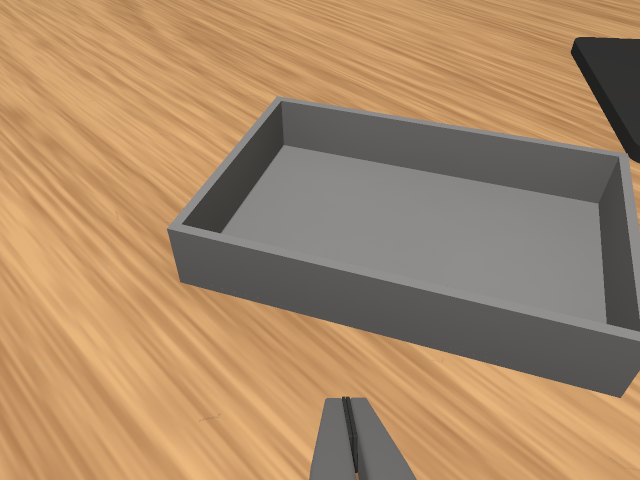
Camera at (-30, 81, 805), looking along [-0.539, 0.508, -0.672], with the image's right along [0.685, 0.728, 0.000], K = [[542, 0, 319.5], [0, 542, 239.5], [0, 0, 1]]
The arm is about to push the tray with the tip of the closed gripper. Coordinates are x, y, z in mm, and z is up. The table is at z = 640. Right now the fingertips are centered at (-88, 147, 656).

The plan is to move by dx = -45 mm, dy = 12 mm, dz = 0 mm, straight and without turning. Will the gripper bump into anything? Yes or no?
No

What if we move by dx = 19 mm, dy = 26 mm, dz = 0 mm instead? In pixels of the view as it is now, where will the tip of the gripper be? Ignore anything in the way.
(448, 399)

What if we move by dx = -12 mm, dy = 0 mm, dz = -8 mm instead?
(318, 400)
